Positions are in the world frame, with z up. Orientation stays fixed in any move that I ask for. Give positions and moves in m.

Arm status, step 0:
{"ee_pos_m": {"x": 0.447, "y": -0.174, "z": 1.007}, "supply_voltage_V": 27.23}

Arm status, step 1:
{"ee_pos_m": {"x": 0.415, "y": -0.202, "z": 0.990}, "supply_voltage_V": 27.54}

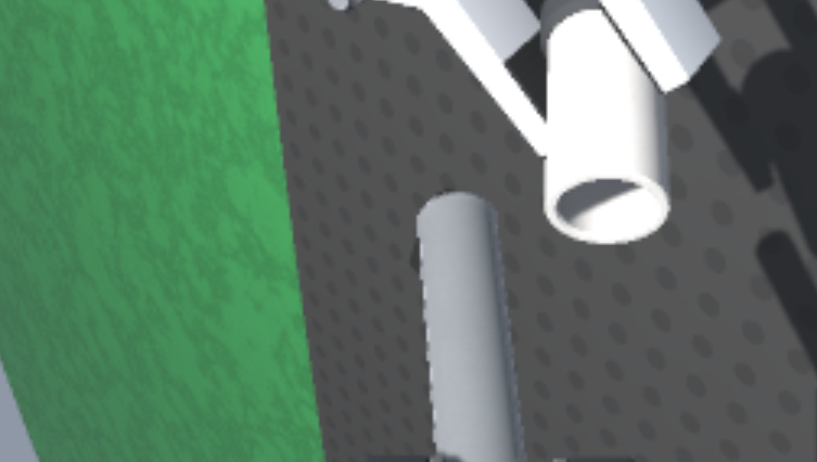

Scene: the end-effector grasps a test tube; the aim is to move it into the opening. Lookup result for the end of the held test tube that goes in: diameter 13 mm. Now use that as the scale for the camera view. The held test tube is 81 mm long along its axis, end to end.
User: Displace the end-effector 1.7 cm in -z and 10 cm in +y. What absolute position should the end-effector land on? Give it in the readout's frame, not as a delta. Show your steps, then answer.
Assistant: Now at {"x": 0.415, "y": -0.202, "z": 0.990}
Move by {"x": 0.000, "y": 0.100, "z": -0.017}
x: 0.415 + 0.000 = 0.415
y: -0.202 + 0.100 = -0.102
z: 0.990 - 0.017 = 0.973
Answer: {"x": 0.415, "y": -0.102, "z": 0.973}
